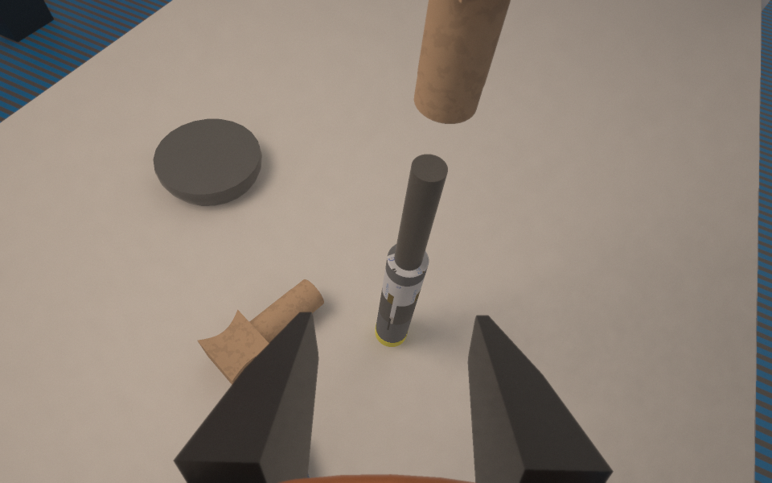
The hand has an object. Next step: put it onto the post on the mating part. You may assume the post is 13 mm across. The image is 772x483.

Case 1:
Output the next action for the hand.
It's lined up and straight, so push it straight on.
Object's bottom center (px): (445, 102)
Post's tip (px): (429, 167)
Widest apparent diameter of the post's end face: 37 px
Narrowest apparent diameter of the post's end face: 27 px
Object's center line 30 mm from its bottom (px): (467, 5)
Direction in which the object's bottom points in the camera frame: [-0.08, 0.54, 0.84]
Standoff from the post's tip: 28.8 mm
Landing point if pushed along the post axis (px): (429, 167)
